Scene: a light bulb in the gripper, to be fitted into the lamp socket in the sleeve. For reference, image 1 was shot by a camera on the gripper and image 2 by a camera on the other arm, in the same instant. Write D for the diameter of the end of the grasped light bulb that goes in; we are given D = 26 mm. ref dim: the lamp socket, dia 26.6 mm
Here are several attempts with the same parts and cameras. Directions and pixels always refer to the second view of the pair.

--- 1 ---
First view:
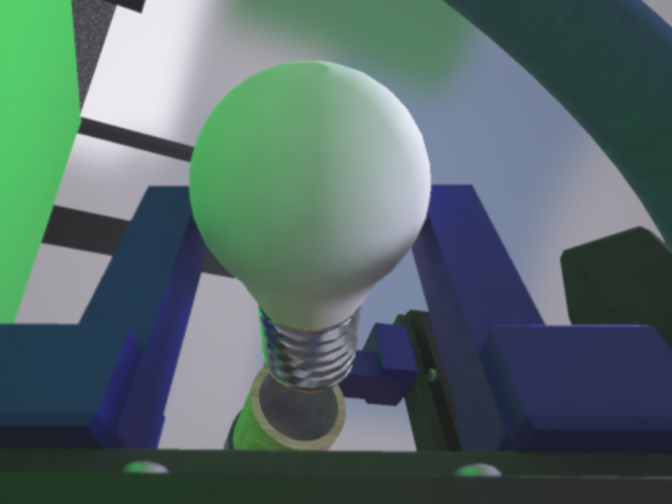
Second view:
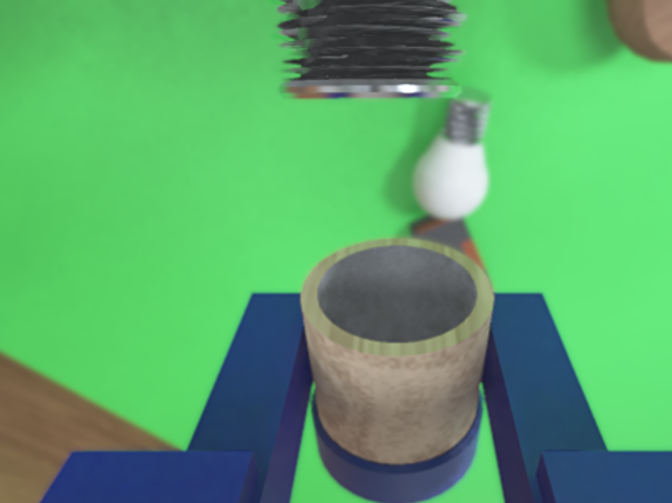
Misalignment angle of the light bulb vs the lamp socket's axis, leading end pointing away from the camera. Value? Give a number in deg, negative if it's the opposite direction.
-17.5

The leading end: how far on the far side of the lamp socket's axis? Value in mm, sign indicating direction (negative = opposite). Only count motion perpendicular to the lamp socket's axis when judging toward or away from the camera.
6

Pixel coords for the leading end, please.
[370, 98]

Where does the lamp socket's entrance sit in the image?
[397, 288]

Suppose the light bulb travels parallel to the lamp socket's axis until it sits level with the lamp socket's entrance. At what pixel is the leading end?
[376, 268]

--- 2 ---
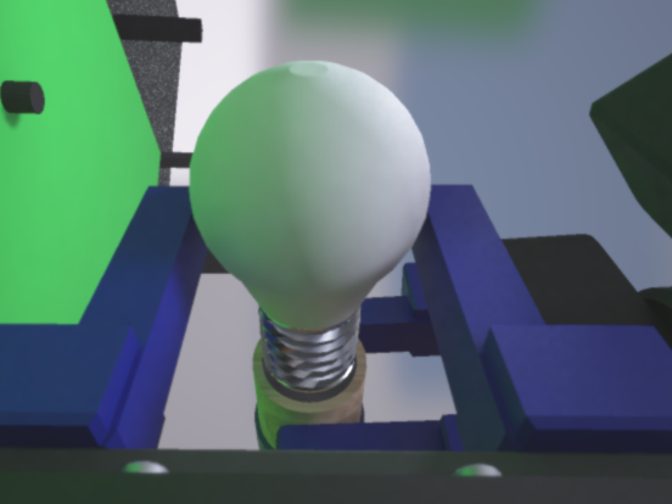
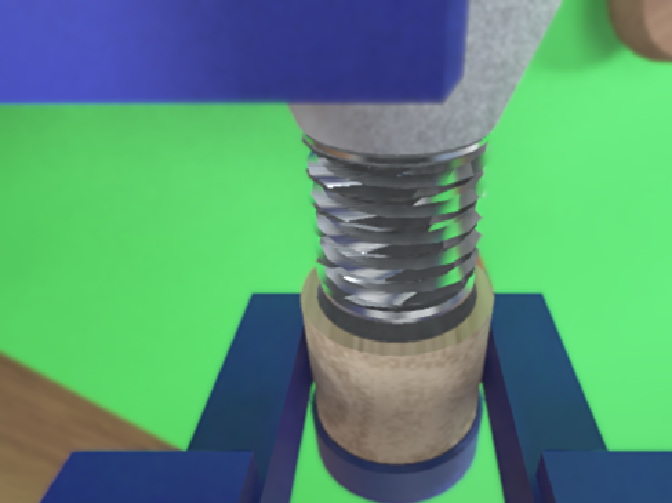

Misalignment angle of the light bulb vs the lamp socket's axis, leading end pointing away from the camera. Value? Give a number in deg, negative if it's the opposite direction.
0.0

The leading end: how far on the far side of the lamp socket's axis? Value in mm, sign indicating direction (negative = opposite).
0

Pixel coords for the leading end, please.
[397, 276]

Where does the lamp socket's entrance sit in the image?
[397, 288]

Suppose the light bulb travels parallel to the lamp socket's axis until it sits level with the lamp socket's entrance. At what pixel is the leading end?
[397, 288]

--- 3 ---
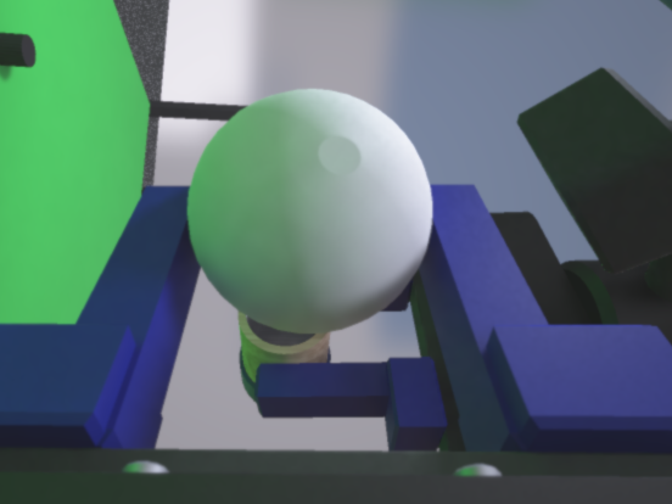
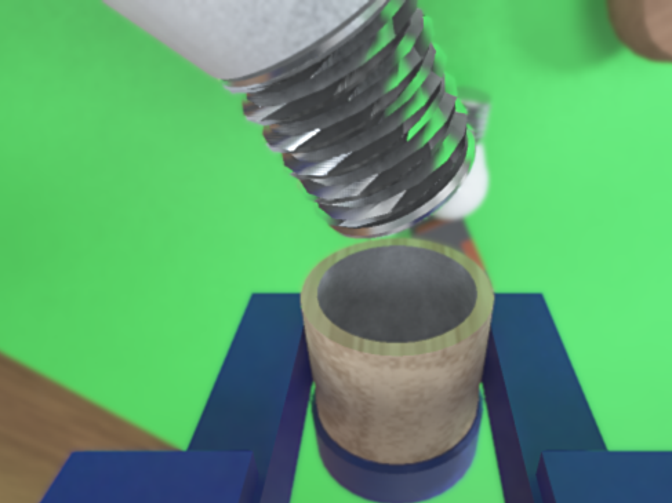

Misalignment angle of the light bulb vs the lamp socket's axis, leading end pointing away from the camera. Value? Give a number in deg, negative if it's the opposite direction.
10.5

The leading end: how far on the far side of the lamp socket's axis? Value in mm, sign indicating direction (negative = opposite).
4

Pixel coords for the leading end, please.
[397, 179]

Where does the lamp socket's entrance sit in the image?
[397, 288]

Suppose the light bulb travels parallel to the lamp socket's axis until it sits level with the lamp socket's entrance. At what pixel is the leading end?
[397, 275]

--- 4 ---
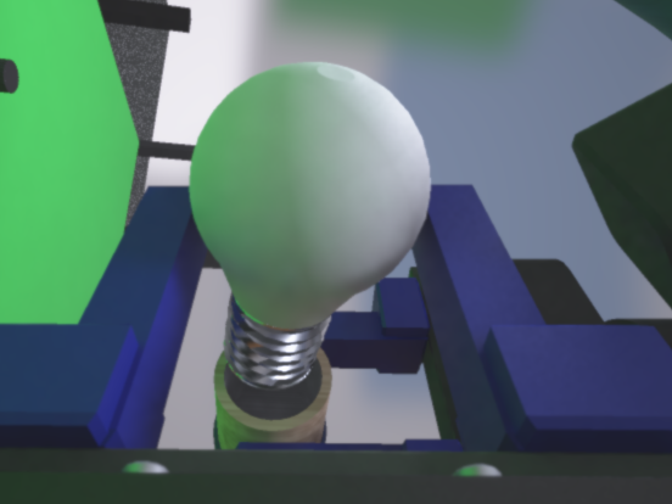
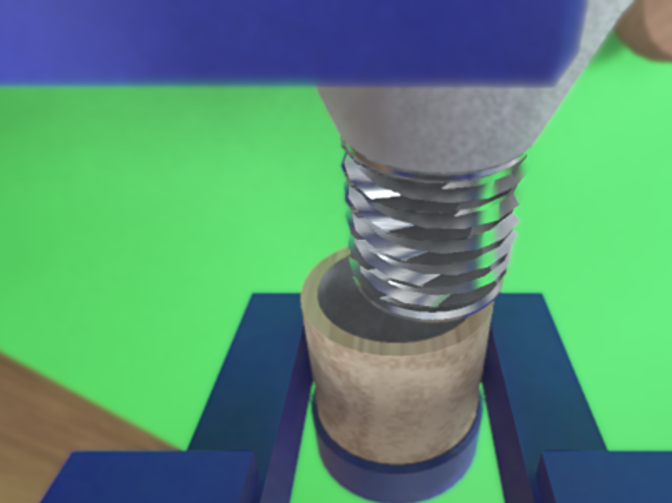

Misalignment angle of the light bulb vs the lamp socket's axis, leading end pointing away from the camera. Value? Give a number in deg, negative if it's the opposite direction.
6.7

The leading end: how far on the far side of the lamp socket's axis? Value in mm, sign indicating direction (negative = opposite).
2

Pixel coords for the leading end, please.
[428, 269]

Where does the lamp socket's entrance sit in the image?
[397, 288]

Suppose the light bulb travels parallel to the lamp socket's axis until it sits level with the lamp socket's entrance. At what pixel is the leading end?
[428, 283]

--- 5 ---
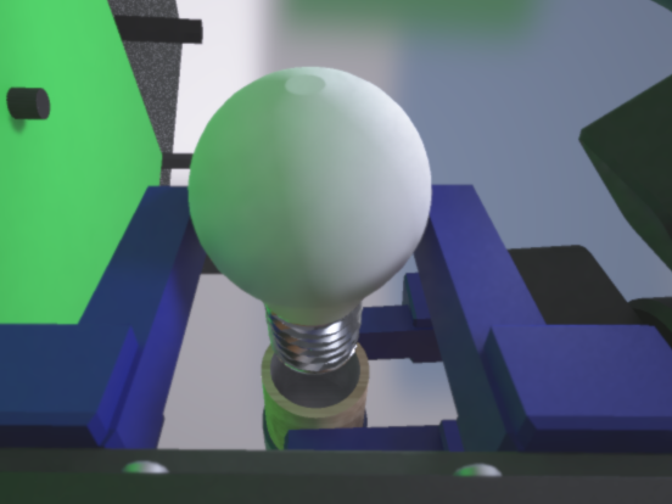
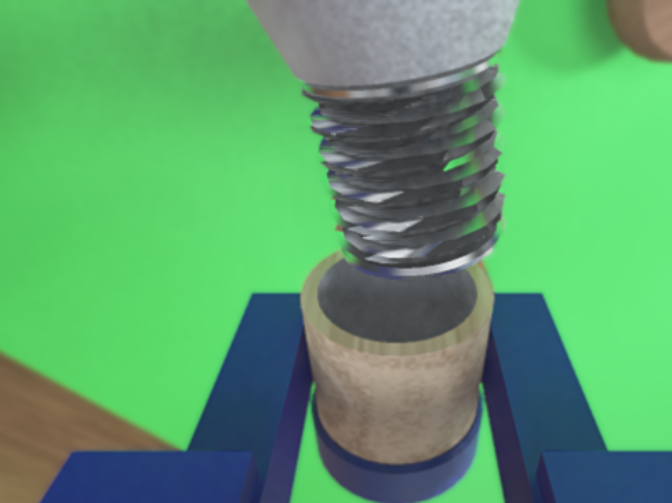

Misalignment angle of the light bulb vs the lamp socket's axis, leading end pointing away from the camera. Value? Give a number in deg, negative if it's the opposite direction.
-1.2

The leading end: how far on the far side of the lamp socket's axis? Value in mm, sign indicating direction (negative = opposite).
0

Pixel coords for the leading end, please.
[421, 236]

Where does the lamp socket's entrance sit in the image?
[397, 288]

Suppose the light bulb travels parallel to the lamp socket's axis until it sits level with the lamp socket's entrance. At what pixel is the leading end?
[419, 287]

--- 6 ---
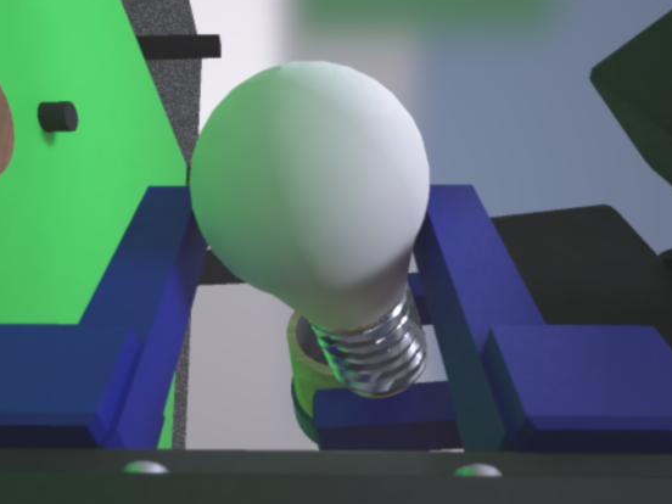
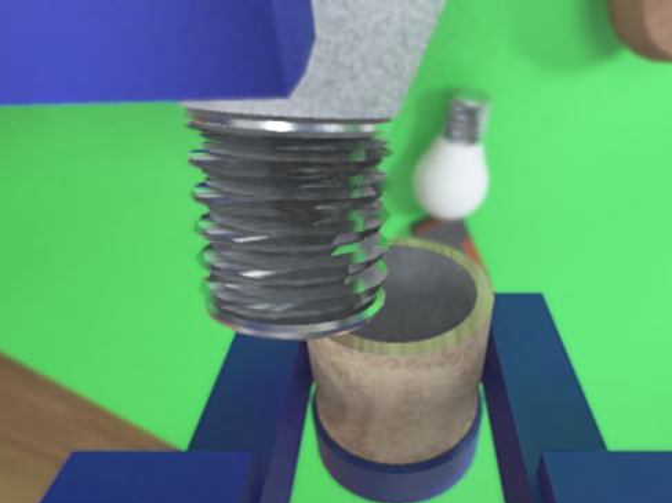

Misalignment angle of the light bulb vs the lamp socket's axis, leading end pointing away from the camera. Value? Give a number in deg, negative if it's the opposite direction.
-15.4

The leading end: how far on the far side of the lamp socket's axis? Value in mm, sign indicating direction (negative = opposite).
-9

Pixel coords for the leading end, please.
[296, 303]

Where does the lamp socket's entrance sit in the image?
[397, 288]

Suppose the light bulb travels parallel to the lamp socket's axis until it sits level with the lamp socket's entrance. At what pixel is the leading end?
[301, 330]
